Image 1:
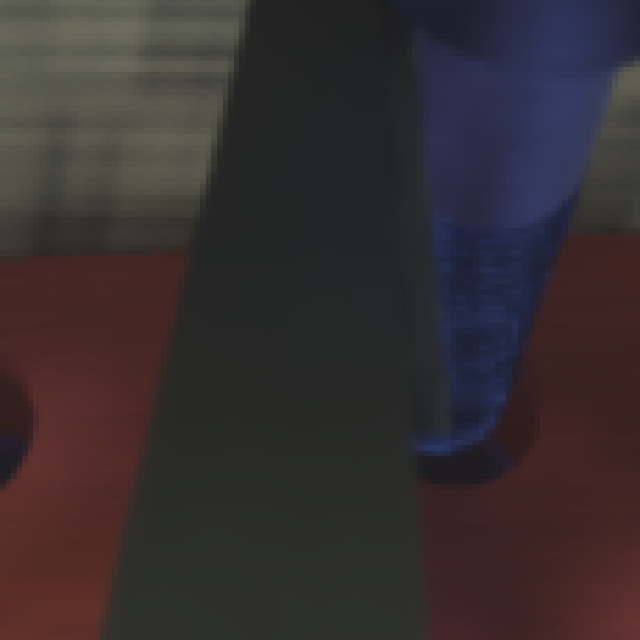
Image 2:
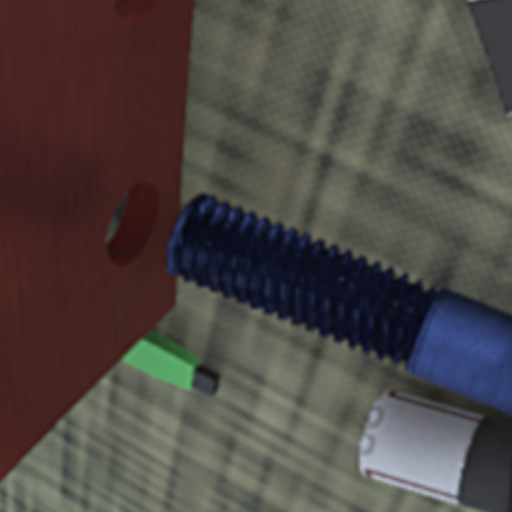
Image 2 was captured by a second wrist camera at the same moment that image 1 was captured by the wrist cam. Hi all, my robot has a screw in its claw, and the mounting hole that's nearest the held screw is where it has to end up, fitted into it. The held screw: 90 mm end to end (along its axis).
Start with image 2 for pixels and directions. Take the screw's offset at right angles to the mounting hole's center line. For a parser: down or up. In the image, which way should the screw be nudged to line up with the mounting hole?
down

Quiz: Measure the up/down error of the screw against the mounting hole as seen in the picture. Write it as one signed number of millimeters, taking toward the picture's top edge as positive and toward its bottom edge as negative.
+1.9 mm

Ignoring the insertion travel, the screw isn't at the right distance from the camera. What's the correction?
Move it farther from the camera.

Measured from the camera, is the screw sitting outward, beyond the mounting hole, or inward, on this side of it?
Inward

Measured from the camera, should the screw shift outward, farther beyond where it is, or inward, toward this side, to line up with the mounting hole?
Outward

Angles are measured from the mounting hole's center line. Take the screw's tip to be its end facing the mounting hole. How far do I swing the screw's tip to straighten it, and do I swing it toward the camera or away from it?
5°, away from the camera
